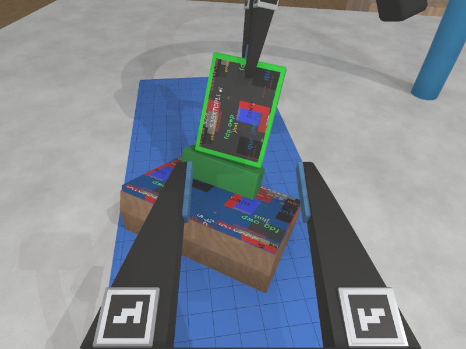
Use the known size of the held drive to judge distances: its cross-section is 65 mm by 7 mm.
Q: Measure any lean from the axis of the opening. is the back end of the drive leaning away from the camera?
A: yes
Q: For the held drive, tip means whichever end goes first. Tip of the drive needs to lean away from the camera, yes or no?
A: Yes
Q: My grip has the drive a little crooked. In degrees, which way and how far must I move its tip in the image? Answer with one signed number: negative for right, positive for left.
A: -2.0°
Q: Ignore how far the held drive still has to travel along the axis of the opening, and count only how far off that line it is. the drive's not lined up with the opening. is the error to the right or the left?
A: to the right
